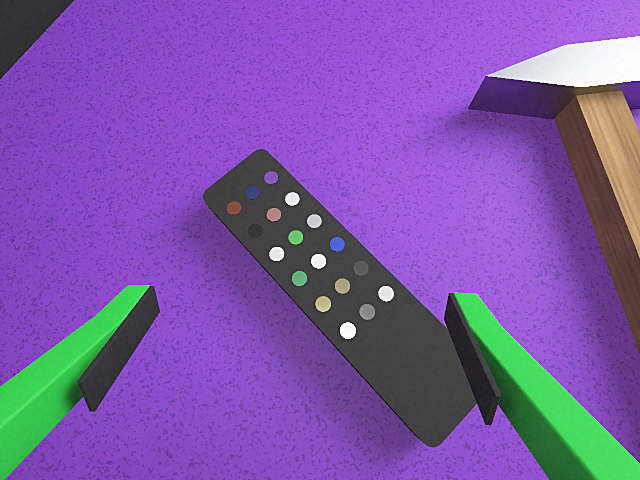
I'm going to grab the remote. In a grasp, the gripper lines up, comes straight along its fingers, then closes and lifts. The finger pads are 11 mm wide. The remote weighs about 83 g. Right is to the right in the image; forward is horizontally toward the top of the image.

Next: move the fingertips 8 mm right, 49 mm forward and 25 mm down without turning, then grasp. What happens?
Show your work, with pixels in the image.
Open fingertips: (214, 196) and (436, 199)
Their height above the table: 35 mm
Way in: clear.
Between the pads: nothing. They close 21 mm to the side of it.
Answer: The fingers miss it, and close on air.
